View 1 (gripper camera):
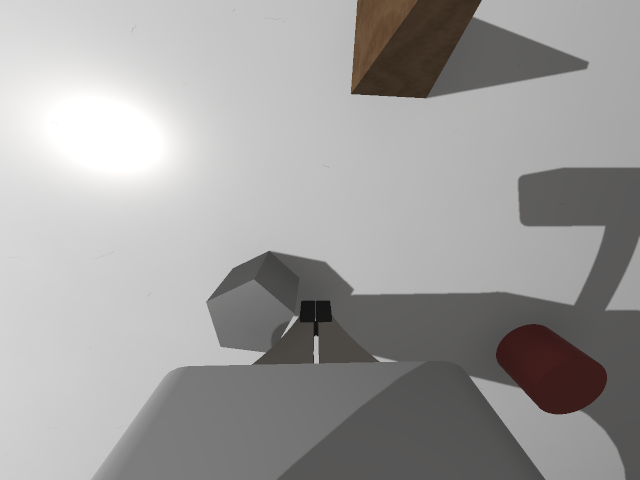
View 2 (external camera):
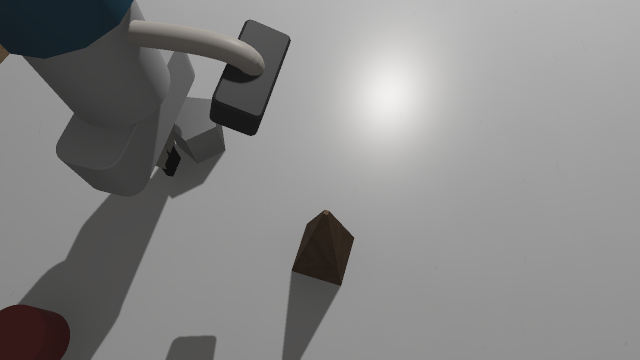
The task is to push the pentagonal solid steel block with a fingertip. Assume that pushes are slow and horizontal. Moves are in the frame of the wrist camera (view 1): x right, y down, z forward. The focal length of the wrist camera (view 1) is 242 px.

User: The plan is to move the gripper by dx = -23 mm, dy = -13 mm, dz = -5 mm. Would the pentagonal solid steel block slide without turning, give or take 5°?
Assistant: No

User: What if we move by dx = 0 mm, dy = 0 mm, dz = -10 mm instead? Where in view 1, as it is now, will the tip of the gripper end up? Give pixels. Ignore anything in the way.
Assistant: (315, 308)

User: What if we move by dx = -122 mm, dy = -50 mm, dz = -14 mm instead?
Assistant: (130, 233)
